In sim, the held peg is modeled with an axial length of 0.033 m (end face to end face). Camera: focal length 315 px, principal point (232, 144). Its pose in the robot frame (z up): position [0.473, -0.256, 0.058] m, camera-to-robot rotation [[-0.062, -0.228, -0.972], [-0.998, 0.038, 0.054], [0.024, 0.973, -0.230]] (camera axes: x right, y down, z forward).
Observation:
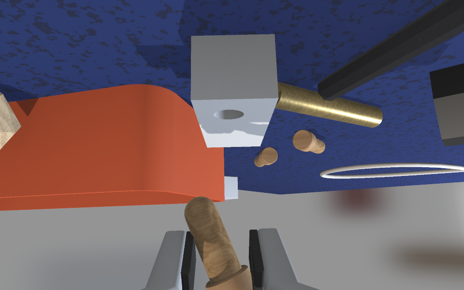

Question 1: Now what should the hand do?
Tilt the held peg's back end 23° to the left, pivoting on its tip. Move the held peg 11.6 mm to the right and 3.3 mm further from the camera. Then push it straight in.
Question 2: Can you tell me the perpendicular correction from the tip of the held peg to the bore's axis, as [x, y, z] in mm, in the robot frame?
[-4.6, -11.2, 0.0]
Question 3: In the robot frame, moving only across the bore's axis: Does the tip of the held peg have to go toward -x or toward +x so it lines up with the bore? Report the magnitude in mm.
-x, 4.6 mm
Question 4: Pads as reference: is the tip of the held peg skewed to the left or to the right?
Left
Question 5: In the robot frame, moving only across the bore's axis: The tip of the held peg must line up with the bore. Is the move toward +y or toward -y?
-y
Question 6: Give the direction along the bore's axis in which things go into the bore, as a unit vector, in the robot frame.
[0.00, 0.00, -1.00]
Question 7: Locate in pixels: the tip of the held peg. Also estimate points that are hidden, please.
(194, 198)
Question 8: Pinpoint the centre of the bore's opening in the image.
(228, 114)
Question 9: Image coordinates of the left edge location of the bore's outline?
(213, 114)
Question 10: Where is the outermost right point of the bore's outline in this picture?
(243, 114)
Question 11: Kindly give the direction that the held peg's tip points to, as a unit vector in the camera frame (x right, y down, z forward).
[-0.40, -0.89, 0.19]
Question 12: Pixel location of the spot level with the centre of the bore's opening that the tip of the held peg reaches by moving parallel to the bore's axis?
(194, 111)
